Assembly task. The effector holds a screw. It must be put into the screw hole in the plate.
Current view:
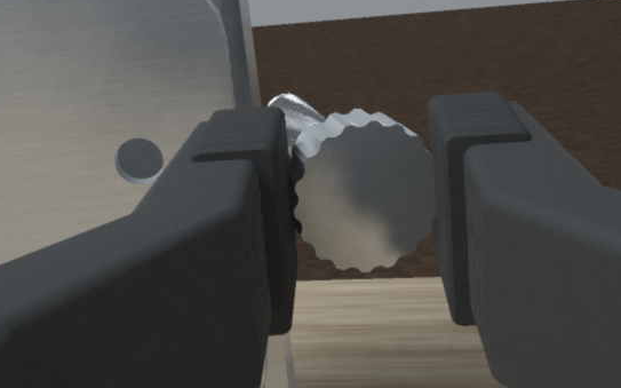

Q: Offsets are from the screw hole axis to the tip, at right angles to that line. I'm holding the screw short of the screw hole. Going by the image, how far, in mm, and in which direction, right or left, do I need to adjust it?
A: 23 mm, left
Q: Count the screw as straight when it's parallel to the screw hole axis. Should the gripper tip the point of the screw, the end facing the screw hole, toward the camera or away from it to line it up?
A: Toward the camera
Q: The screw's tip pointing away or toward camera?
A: away
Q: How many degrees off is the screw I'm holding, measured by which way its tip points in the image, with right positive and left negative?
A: -11°
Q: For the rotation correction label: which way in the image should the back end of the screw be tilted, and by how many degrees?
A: Left, 11°
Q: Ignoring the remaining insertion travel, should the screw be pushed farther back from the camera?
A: Yes.
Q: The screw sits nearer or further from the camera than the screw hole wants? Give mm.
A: Nearer, 14 mm.
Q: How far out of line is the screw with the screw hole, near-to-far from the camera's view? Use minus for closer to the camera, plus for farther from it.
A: -14 mm
